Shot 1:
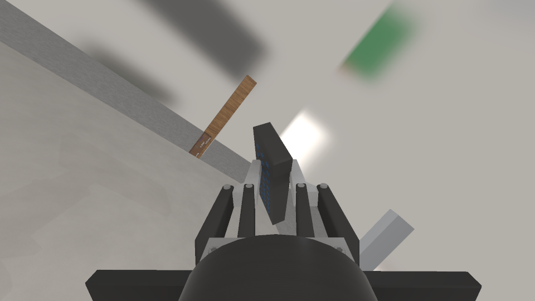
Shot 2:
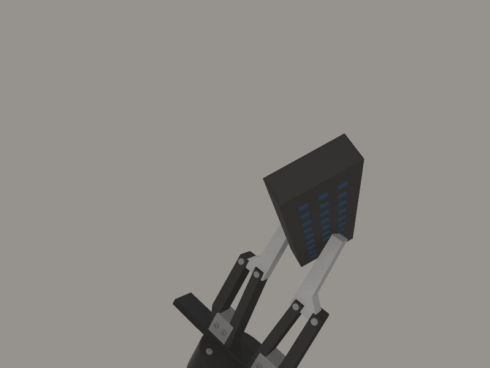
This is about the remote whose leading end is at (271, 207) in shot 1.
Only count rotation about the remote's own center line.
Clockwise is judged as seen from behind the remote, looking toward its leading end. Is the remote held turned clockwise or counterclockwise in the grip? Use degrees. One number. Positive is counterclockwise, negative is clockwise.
23

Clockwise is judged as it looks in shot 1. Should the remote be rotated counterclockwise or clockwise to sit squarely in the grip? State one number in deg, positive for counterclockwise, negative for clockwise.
-23
